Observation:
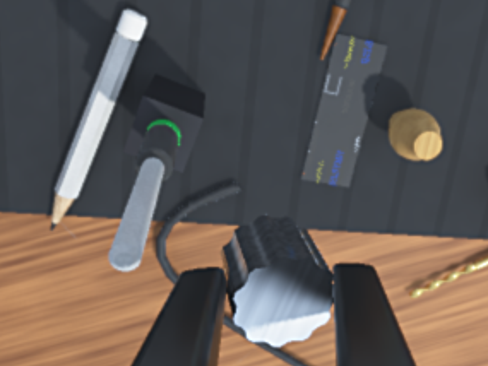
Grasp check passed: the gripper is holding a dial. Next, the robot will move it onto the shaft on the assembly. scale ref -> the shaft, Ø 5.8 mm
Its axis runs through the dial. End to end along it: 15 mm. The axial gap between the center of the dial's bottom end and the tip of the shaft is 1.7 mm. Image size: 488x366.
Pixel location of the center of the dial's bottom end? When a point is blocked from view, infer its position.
[267, 257]
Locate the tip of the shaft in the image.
[123, 260]
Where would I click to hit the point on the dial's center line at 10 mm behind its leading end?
[279, 286]
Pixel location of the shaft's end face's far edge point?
[123, 268]
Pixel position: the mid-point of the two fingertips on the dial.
[279, 275]
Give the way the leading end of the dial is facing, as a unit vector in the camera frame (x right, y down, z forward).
[-0.31, -0.43, 0.85]
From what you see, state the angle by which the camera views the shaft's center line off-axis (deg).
28.7
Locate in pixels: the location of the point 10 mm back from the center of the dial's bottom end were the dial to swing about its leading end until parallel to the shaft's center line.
[272, 283]
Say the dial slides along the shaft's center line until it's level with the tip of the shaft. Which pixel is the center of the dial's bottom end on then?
[266, 253]
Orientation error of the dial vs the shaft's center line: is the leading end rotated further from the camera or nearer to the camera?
nearer
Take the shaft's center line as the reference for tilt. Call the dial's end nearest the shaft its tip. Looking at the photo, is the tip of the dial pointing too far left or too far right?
It's pointing too far left.
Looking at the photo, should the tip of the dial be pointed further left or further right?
It should be pointed further right.
